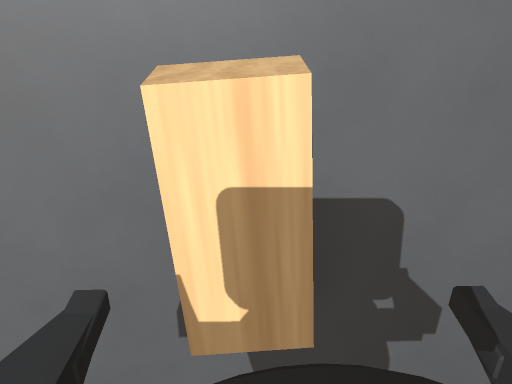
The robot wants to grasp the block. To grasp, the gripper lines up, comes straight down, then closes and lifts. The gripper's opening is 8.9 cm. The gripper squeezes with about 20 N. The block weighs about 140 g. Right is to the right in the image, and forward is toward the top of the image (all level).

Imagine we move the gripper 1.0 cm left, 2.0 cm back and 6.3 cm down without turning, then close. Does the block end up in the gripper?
Yes.

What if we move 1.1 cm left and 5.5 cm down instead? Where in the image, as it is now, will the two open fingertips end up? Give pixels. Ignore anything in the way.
(118, 199) and (358, 198)

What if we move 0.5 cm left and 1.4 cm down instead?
(104, 266) and (412, 264)

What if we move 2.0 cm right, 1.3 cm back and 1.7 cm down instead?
(195, 293) and (481, 290)

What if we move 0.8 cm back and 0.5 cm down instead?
(118, 310) and (436, 307)

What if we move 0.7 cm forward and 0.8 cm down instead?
(113, 260) and (443, 257)
